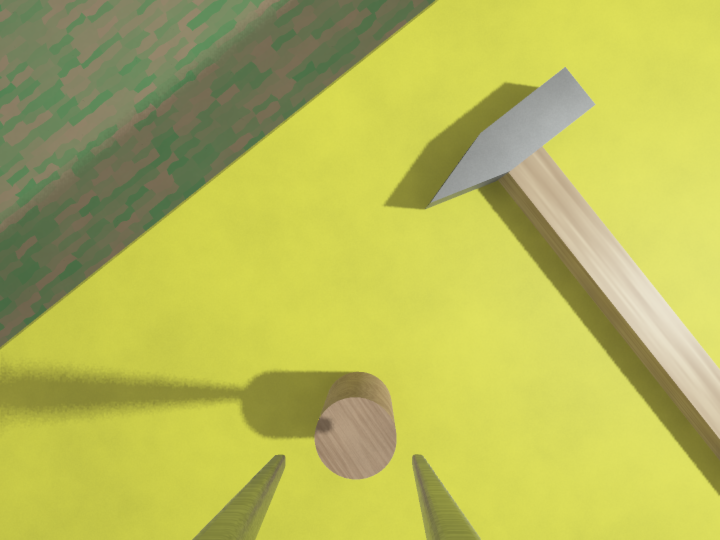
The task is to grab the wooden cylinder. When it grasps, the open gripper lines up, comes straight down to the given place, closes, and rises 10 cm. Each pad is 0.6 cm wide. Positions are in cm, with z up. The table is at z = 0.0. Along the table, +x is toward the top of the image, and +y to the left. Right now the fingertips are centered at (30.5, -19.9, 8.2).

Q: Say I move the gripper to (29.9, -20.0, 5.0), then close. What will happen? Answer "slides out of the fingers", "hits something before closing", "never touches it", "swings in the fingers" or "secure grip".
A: never touches it

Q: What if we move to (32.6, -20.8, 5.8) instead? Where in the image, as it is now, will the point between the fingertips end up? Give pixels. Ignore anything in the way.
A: (373, 388)

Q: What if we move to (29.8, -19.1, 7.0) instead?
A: (329, 465)

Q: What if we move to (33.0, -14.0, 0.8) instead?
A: (250, 353)

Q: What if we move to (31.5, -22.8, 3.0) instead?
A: (412, 394)

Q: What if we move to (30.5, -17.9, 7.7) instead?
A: (298, 453)

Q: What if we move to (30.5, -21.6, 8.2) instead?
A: (394, 461)
